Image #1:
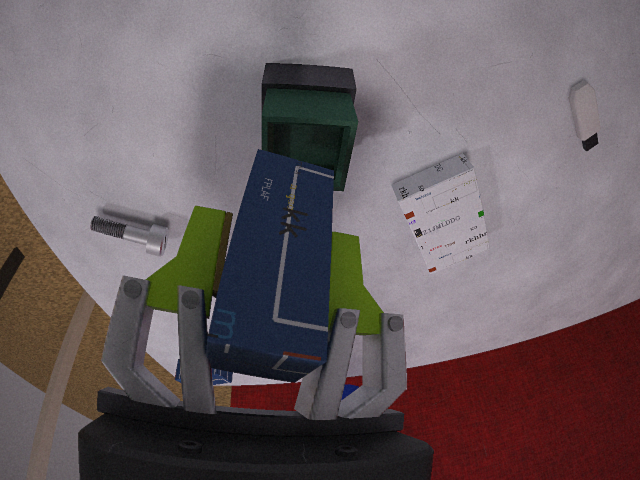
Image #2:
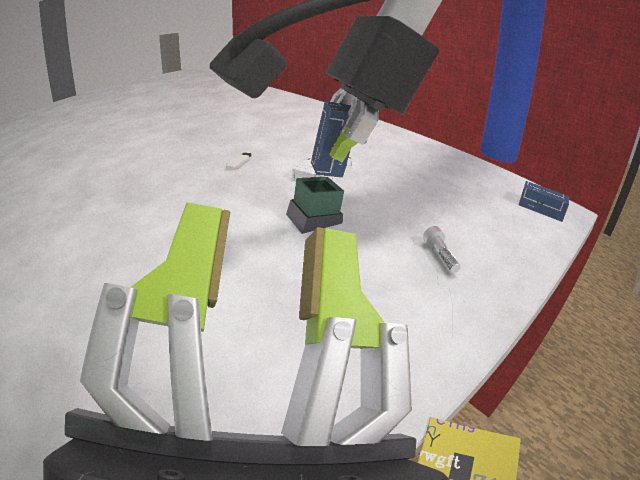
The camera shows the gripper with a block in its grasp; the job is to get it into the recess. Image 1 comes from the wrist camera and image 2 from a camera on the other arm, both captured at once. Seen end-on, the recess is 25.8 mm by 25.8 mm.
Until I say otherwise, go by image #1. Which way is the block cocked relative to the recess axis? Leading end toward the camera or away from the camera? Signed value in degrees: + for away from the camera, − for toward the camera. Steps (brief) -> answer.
Leading end at [286, 186]
50 mm back along its center line: [263, 325]
If it were straight, that would be at [282, 324]
The difference has a component of 2.0 px away from the camera
At about 1.62 px/mm, that's 2.0 / 1.62 = 1.2 mm
Its tail end leans asin(1.2 / 50) = 1° that way, so its leading end points toward the camera
So: -1
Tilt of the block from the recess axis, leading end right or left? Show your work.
Leading end at [286, 186]
50 mm back along its center line: [263, 325]
If it were straight, that would be at [282, 324]
The difference has a component of 19.2 px left
At about 4.01 px/mm, that's 19.2 / 4.01 = 4.8 mm
Its tail end leans asin(4.8 / 50) = 6° that way, so its leading end points right
So: Right
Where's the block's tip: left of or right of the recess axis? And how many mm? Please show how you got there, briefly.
Leading end at [286, 186], recess at [306, 156]
Gap along the axis ≈ 17.5 mm
Pushed straight in, it lands at [287, 155]
Its miss has a component of 18.9 px left
Scale that way ≈ 2.62 px/mm
Offset = 18.9 / 2.62 = 7.2 mm
So: Left, 7.2 mm
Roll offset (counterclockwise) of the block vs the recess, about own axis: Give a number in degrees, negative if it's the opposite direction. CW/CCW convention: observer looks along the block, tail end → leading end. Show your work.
Across its leading end, its midline runs from [250, 176] to [321, 195]
Matched to the recess, that would run from [250, 182] to [322, 189]
So it's rolled about 13° clockwise
So: -13
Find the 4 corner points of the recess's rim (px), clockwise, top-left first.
[273, 126], [344, 130], [335, 183], [272, 180]
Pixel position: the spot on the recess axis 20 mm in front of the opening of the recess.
[307, 191]
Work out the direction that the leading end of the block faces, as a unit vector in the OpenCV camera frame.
[0.05, -0.79, 0.61]
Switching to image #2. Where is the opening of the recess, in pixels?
[320, 184]
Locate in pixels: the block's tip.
[326, 170]
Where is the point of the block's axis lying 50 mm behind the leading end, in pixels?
[339, 119]
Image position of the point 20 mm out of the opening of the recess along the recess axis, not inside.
[323, 164]
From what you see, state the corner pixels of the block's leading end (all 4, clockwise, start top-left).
[310, 162], [335, 165], [342, 177], [316, 175]
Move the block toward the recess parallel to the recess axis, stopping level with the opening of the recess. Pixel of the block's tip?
[323, 187]
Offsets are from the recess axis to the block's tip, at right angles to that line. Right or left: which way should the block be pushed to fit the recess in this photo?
It should be pushed to the left.
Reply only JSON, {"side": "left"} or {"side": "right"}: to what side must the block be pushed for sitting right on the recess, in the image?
{"side": "left"}
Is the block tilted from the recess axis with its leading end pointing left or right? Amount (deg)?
Left, 4 deg
